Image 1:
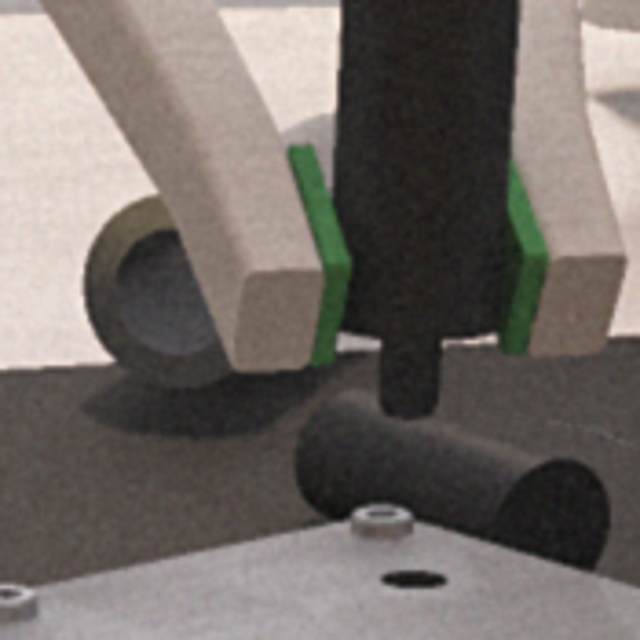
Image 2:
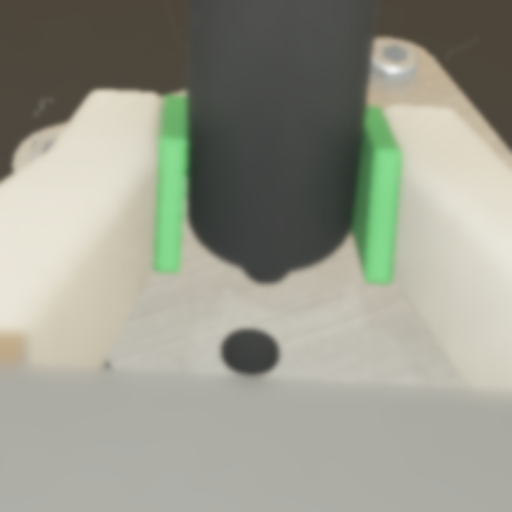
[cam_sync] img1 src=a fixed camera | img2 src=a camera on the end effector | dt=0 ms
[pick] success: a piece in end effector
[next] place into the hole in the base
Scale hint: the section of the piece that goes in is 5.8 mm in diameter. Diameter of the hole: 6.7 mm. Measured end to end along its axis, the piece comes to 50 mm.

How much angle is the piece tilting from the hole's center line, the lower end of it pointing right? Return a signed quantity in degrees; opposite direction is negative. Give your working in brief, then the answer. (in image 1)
Lower end at (407, 414)
30 mm back along its center line: (425, 91)
If it were straight, that would be at (415, 92)
The difference has a component of 9.7 px right
At about 11.01 px/mm, that's 9.7 / 11.01 = 0.9 mm
Its back end leans asin(0.9 / 30) = 2° that way, so its lower end points left
So: -2
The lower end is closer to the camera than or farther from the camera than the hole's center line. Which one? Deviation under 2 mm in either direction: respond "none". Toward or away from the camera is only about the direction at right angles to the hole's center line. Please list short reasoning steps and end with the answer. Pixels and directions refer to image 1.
Image 1: lower end at (407, 414), hole at (414, 579)
Image 2: lower end at (266, 267), hole at (250, 351)
Let g be the gap along the axis, d the offset away from image 1's camera, and s the offset to the right in image 1
s ≈ -1.1 mm
In image 1 it looks 15.6 mm out along the axis: 0.96 g + 0.28 d = 15.6
In image 2 it looks 8.5 mm out along the axis: 0.62 g - 0.77 d + 0.16 s = 8.5
Solving: g = 15.8 mm, d = 1.5 mm
So: none
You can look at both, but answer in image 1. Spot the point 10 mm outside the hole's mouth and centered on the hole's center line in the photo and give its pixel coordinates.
(416, 478)
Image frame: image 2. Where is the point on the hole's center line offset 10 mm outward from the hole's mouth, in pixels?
(256, 292)
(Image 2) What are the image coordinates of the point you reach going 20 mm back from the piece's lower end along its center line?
(274, 123)
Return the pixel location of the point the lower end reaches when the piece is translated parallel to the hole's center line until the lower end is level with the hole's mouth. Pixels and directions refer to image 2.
(256, 364)
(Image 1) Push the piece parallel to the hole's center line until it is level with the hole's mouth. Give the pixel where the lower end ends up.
(402, 575)
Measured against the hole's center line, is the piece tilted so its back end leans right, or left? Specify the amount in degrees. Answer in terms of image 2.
2° left
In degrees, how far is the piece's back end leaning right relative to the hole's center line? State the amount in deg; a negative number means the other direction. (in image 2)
-2
